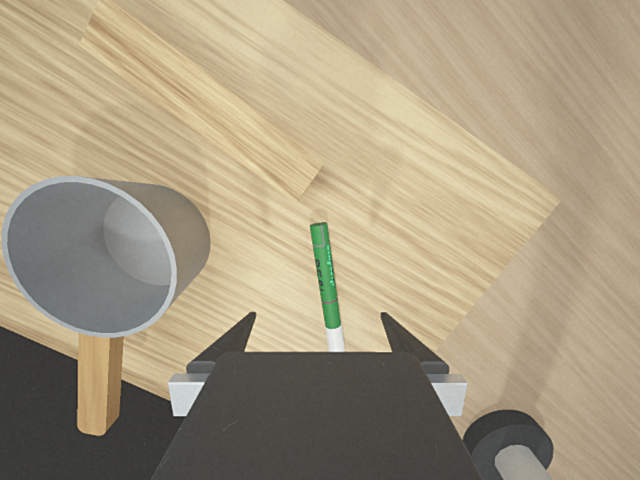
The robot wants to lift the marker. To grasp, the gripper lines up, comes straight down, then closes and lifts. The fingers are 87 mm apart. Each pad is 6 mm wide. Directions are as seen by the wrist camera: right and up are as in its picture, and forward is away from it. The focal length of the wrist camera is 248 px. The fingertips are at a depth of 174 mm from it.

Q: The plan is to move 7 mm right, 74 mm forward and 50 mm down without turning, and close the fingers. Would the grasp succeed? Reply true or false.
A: true
